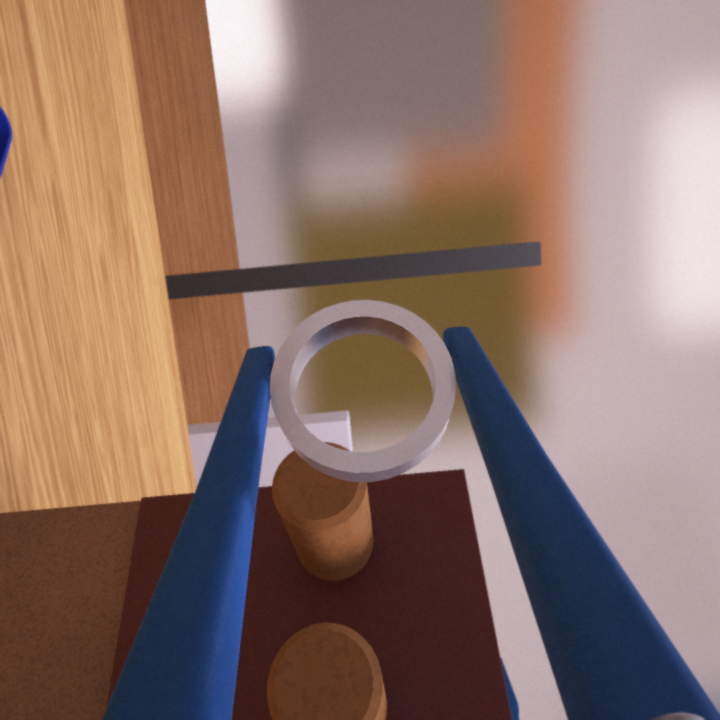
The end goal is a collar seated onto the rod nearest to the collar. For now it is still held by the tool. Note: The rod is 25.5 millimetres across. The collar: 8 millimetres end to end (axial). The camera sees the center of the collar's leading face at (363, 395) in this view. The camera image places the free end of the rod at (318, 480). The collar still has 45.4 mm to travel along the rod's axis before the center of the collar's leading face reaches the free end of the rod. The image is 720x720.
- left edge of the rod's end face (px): (278, 488)
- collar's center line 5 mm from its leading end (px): (362, 385)
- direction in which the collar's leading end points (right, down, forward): [0.04, 0.41, 0.91]
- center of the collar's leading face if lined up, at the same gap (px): (291, 385)
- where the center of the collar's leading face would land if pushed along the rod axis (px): (373, 489)
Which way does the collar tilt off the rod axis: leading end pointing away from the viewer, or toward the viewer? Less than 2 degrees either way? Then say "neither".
away
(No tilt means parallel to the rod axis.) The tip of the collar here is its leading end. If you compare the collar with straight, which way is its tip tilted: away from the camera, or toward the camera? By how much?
Away from the camera, 12 degrees
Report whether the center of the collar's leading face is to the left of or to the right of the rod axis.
right
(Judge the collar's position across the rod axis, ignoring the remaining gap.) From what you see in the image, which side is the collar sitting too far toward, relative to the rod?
The right
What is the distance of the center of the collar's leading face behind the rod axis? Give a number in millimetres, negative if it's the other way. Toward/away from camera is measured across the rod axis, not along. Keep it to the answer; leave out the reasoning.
-5.6
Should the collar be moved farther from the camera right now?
Yes
